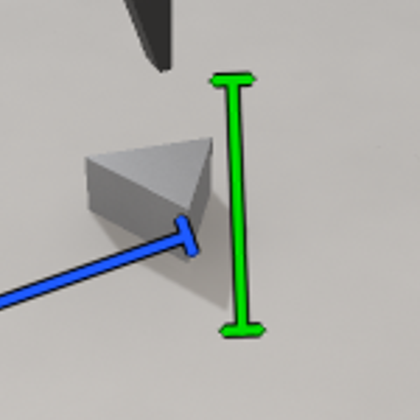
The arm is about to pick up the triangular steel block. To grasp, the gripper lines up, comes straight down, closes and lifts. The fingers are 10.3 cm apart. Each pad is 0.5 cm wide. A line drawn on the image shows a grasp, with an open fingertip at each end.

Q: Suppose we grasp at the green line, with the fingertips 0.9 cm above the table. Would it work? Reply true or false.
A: false
